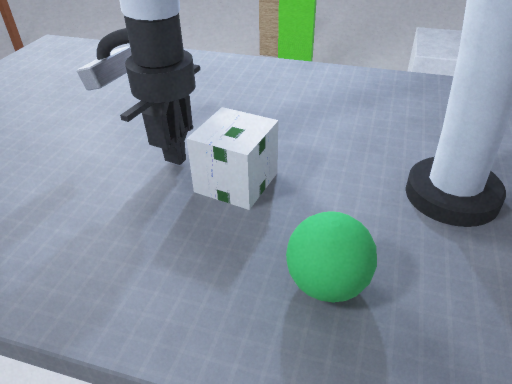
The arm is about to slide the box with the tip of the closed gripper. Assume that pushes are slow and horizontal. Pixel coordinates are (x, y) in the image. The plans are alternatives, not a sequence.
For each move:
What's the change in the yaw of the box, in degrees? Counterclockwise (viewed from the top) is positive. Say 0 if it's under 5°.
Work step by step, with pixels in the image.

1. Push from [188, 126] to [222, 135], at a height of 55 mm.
Center of mass: [235, 156]
The line of the push goes through the center of mass.
That leaves almost no lever to turn it.
Answer: 0

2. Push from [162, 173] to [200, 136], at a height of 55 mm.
Center of mass: [235, 156]
Looking along the push, its line passes 33 mm left of the center of mass.
Pushing on the left turns it clockwise.
Answer: -24
